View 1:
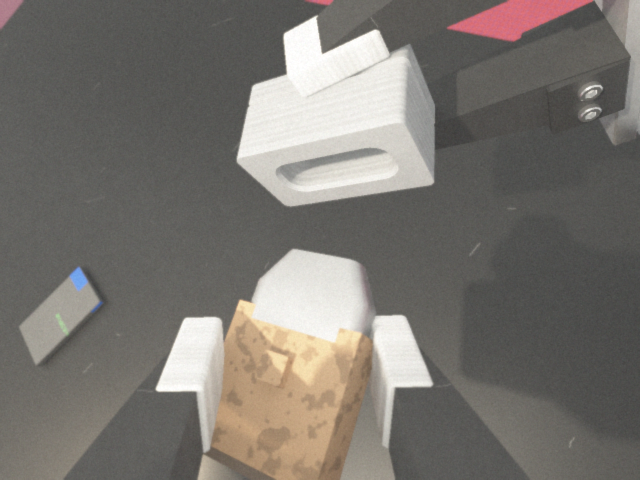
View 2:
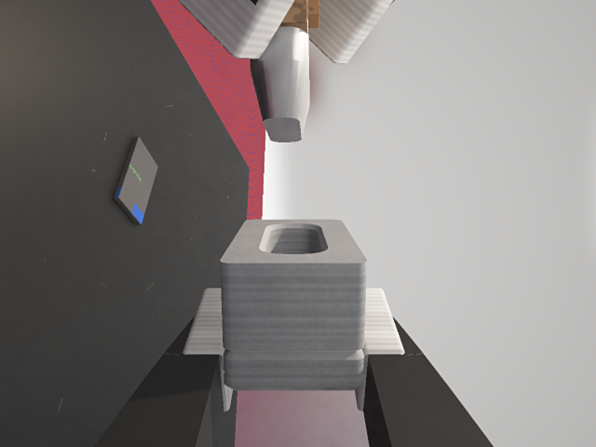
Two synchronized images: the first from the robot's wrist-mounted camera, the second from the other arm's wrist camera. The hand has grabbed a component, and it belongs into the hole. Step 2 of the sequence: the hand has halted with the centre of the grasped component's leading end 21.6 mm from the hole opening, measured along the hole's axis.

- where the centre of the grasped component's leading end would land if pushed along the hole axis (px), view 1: (336, 176)
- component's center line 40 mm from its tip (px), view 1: (265, 444)
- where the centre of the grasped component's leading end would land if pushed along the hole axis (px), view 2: (284, 235)
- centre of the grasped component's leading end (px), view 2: (283, 131)
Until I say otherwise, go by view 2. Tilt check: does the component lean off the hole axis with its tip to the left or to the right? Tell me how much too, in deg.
right, 1°
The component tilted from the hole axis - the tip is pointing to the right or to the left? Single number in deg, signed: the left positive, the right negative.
-1
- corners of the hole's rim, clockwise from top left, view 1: (272, 169), (382, 147), (399, 174), (295, 191)
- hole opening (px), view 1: (334, 171)
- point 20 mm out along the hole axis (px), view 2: (293, 139)
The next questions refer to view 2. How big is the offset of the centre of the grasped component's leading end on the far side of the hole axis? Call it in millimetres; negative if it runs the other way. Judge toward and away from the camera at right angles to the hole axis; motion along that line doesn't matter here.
0
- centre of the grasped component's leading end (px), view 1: (327, 259)
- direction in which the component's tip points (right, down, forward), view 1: [0.31, -0.91, 0.26]
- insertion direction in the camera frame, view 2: [0.00, 0.98, 0.19]
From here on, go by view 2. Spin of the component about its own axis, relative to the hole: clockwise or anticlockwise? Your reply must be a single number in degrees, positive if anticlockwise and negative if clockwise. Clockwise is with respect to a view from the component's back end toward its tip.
-3
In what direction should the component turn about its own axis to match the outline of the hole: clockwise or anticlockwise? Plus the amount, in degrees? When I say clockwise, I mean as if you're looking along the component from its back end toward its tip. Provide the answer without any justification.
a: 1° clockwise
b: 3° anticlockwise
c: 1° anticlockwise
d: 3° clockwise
b
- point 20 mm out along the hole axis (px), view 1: (325, 249)
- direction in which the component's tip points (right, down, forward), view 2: [0.01, 1.00, -0.05]
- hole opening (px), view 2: (293, 236)
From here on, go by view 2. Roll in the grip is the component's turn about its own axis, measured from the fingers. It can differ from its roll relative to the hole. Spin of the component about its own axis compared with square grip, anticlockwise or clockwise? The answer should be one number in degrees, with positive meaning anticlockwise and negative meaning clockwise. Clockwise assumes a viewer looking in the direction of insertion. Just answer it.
29
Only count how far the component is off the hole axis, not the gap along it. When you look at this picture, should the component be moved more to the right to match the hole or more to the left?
right
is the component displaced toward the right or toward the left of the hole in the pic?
toward the left
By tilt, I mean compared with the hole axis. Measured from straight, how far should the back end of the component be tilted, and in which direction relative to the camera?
14°, toward the camera
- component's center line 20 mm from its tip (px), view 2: (282, 34)
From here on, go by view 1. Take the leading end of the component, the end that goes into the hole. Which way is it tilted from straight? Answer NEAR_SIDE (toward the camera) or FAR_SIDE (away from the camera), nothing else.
NEAR_SIDE
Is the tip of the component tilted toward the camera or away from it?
toward
